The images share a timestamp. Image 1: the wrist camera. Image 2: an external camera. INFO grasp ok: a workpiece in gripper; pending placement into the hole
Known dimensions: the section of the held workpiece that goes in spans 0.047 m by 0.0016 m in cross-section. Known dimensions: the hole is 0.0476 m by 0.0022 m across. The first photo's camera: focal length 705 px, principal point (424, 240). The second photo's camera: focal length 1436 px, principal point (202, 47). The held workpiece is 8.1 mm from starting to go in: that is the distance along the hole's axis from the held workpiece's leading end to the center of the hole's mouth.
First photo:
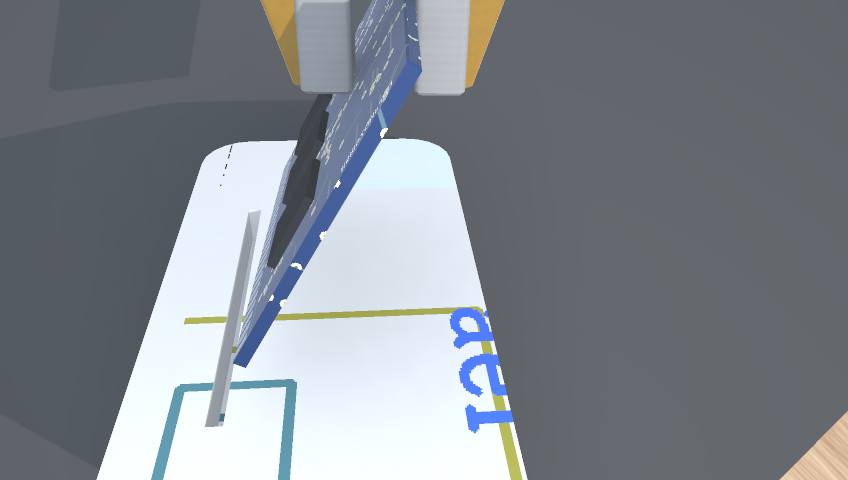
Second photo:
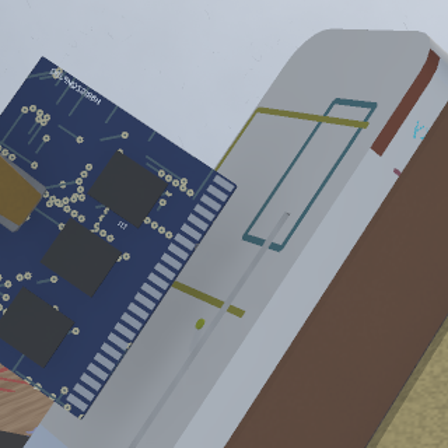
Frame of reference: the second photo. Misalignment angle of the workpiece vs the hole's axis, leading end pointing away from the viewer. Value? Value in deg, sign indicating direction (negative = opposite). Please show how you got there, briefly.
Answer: If it were straight, the workpiece would be seen about 65° from end-on
It's seen about 94° from end-on
Its tail end leans 94 - 65 = 29° away from the viewer, so its leading end points toward the viewer
Final answer: -29
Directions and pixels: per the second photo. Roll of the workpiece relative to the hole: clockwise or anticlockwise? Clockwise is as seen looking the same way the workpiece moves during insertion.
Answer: clockwise
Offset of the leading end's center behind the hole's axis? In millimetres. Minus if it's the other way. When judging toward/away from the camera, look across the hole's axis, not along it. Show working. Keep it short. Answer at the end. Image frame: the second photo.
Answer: The second photo: leading end at (160, 301), hole at (210, 329)
The first photo: leading end at (268, 250), hole at (238, 298)
Let g be the gap along the axis, d the offset away from the second photo's camera, and s the offset downward in the second photo
s ≈ 1.2 mm
In the second photo it looks 9.5 mm out along the axis: 0.89 g + 0.46 d = 9.5
In the first photo it looks 5.1 mm across the axis (right is positive): 0.95 d + 0.3 s = 5.1
Solving: g = 8.1 mm, d = 5.0 mm
Final answer: +5.0
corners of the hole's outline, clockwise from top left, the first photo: (248, 210), (261, 209), (223, 426), (204, 427)
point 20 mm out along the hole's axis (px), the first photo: (218, 182)
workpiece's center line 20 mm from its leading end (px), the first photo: (329, 138)
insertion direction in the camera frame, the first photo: [-0.03, 0.81, 0.58]
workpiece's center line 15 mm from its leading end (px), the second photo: (88, 251)
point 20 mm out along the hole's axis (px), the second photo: (122, 263)
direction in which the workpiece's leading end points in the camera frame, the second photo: [0.83, 0.54, -0.13]
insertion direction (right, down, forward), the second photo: [0.72, 0.61, 0.34]
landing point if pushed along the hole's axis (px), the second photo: (195, 327)
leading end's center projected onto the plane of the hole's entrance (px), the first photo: (273, 293)
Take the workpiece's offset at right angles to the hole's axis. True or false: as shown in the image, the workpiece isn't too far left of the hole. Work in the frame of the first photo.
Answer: True
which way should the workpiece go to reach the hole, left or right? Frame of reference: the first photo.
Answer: left
